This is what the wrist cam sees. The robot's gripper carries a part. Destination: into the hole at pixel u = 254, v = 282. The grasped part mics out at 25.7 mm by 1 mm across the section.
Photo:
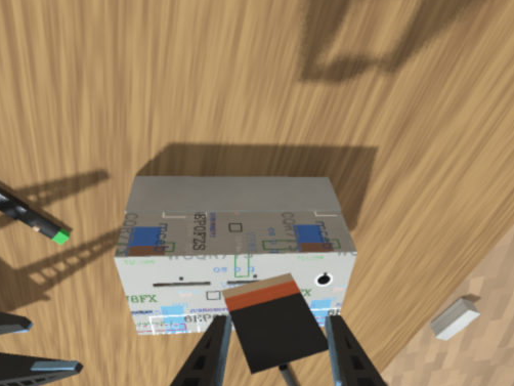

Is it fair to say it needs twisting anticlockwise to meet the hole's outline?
No

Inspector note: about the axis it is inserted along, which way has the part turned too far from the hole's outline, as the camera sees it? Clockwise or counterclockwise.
counterclockwise

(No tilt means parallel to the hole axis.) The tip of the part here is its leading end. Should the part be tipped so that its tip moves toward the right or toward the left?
Its tip should move toward the right.

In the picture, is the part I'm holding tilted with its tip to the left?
Yes

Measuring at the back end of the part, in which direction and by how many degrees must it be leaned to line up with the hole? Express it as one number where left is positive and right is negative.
+13°

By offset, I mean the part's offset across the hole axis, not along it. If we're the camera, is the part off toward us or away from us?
toward us

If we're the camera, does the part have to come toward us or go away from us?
away from us
